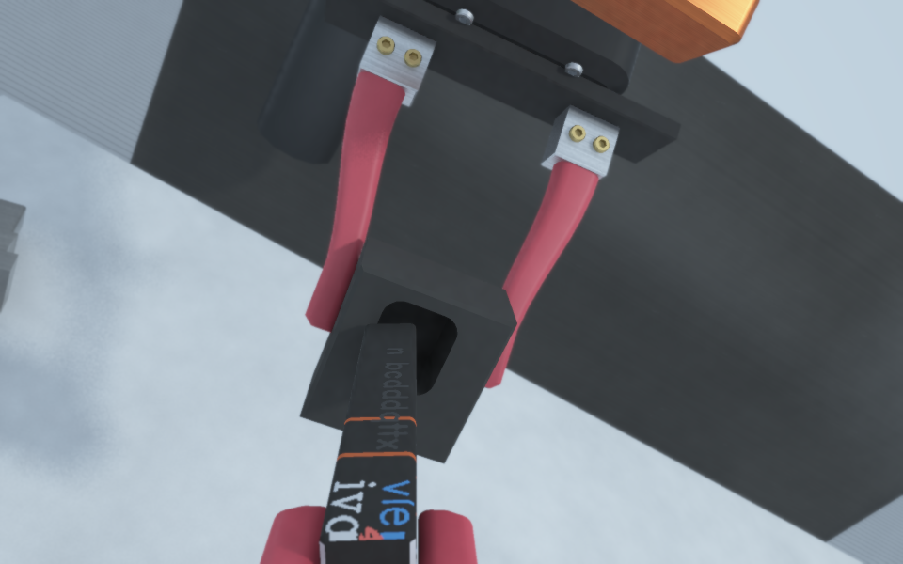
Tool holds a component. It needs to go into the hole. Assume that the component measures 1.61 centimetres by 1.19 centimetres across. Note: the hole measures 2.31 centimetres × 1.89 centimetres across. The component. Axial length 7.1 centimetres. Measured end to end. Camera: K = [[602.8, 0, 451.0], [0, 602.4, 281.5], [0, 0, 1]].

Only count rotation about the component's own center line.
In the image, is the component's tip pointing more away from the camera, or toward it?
away
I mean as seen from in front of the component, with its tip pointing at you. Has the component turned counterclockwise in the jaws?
no
